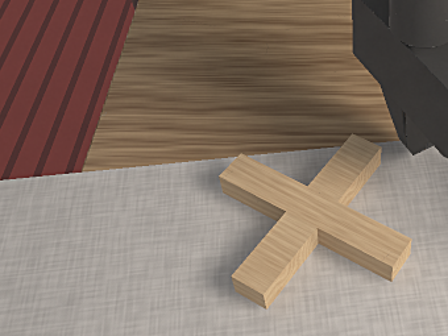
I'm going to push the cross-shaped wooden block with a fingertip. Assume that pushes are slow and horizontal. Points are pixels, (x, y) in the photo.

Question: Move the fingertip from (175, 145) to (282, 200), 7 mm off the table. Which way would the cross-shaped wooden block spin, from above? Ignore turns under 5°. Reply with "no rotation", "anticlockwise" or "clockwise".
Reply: no rotation
